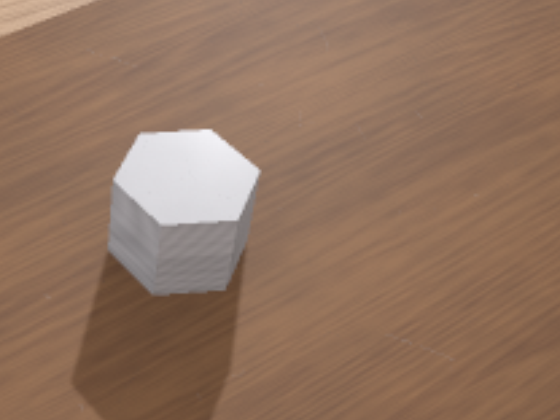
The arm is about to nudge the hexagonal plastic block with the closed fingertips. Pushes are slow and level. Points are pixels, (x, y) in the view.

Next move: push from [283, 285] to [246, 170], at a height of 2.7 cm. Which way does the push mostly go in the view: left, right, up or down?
up

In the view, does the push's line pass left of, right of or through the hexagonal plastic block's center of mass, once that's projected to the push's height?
Right of it

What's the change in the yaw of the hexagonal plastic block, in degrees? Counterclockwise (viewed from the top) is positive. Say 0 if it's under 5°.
25
